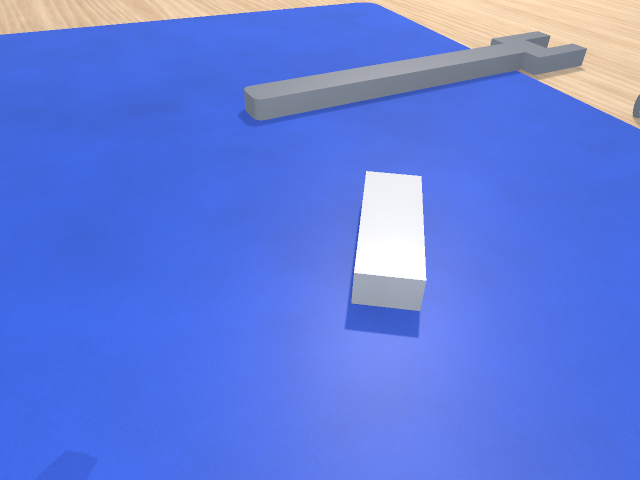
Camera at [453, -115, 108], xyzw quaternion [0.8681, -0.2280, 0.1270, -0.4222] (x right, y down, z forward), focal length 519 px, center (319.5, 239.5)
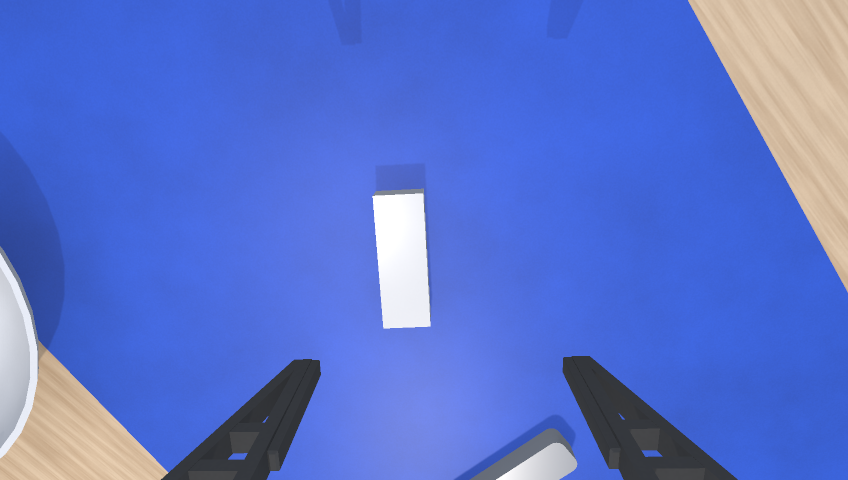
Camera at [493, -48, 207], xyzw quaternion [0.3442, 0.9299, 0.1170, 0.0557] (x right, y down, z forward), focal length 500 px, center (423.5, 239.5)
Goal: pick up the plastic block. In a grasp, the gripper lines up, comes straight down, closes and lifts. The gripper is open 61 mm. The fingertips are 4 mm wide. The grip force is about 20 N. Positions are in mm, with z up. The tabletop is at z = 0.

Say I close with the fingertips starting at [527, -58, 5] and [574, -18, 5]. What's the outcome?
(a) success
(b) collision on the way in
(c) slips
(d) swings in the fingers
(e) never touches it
e
